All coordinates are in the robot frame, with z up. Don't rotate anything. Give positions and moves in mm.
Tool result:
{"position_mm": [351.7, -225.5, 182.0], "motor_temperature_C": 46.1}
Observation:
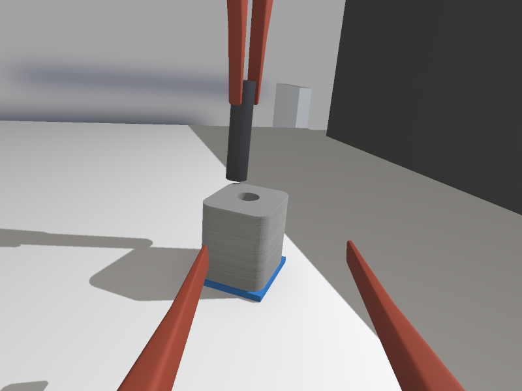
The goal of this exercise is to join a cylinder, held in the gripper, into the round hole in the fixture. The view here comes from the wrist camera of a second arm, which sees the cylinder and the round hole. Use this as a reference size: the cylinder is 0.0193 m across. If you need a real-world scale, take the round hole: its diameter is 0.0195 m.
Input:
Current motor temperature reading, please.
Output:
46.1 C
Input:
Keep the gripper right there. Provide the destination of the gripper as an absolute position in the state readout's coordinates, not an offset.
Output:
[351.7, -225.5, 182.0]
